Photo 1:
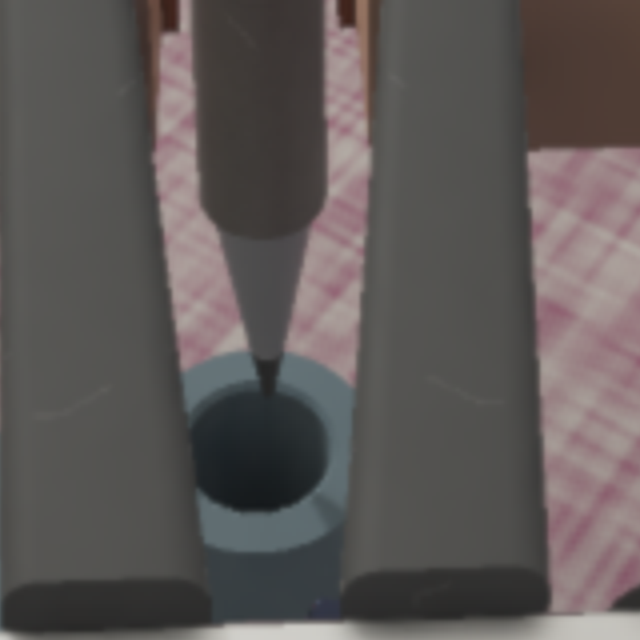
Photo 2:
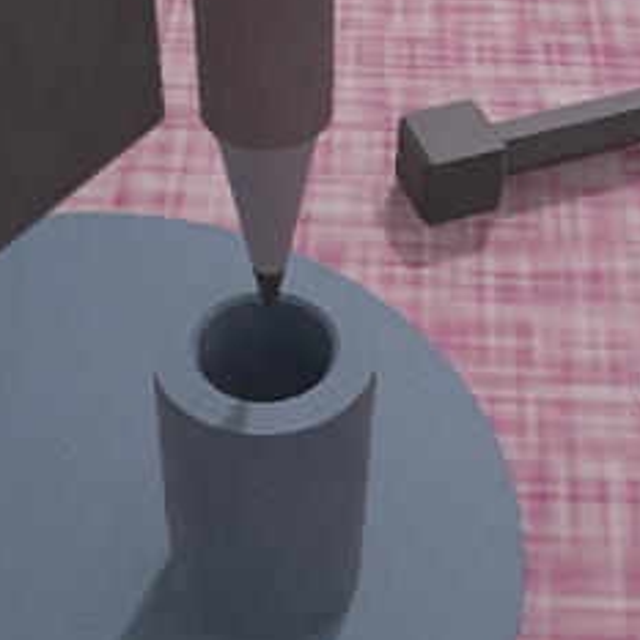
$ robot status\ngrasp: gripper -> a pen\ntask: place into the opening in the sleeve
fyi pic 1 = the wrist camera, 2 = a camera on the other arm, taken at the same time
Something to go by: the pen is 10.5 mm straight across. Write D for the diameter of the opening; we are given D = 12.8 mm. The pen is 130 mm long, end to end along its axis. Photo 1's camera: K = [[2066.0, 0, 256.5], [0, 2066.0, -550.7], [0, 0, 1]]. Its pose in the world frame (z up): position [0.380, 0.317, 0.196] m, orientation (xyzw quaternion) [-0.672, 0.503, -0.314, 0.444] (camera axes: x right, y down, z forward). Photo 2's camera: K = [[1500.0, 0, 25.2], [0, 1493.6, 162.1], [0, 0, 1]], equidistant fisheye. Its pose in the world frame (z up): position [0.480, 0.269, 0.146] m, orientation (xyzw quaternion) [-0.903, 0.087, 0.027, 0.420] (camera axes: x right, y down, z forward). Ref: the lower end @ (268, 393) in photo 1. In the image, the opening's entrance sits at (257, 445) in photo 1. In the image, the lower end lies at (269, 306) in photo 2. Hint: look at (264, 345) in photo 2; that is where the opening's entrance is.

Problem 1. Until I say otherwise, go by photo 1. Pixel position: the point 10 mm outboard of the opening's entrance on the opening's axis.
(254, 360)
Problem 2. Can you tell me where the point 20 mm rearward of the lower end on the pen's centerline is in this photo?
(263, 214)
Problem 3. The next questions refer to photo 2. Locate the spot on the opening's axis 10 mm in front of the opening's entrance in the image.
(263, 268)
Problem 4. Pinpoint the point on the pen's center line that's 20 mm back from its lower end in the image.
(267, 132)
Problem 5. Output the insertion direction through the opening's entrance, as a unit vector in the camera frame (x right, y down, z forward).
[0.12, 0.75, 0.65]
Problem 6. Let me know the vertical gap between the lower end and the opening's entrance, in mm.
6.3 mm
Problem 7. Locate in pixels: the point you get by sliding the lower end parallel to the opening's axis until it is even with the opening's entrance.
(270, 353)
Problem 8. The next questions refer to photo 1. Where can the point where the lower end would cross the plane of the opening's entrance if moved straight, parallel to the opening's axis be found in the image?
(270, 445)
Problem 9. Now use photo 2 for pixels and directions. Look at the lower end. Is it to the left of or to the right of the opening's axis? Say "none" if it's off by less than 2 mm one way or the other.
none
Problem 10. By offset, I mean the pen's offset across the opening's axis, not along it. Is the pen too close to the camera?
Yes.
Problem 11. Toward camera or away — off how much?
1.0 mm toward the camera.
